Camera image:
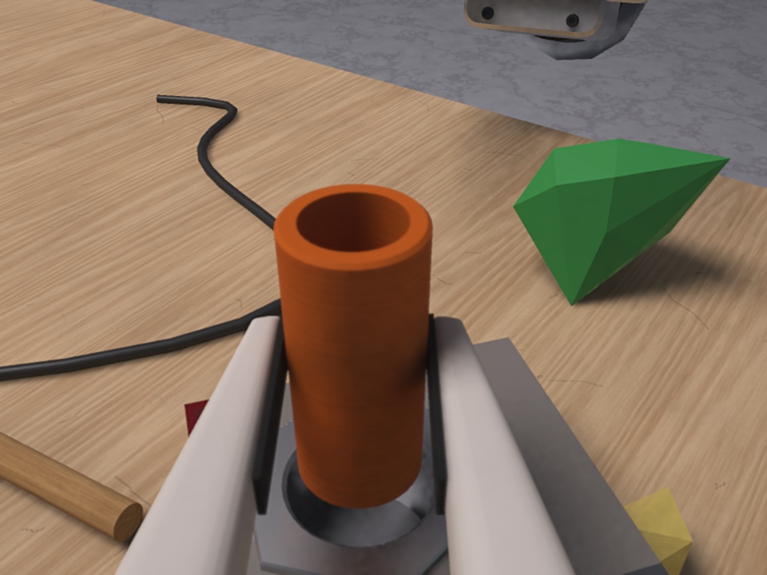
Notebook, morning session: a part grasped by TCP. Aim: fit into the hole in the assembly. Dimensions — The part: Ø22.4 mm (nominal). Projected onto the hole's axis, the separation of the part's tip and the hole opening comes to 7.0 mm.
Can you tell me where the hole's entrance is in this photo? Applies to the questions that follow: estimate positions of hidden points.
[361, 478]
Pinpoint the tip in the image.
[360, 457]
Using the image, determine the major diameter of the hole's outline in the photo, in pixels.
150 px
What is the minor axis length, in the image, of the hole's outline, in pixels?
120 px
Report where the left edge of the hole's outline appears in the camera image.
[286, 481]
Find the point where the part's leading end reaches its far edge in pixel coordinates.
[358, 411]
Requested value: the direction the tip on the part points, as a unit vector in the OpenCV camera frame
[0.00, 0.80, 0.60]
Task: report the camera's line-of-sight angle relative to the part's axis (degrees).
40°
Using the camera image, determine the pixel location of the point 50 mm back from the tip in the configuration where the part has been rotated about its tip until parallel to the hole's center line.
[353, 220]
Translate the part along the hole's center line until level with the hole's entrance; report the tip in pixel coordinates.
[360, 482]
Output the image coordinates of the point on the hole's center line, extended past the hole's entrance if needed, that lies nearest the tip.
[360, 453]
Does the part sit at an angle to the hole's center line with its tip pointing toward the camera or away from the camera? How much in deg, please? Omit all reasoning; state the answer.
0°
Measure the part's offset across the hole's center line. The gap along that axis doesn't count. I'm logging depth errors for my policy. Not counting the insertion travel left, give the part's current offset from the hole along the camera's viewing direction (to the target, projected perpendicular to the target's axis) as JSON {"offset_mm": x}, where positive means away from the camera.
{"offset_mm": -0.8}
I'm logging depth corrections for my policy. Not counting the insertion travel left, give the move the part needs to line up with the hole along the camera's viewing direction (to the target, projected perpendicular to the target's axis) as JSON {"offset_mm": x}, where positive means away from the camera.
{"offset_mm": 0.8}
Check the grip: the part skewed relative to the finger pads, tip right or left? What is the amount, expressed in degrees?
0°
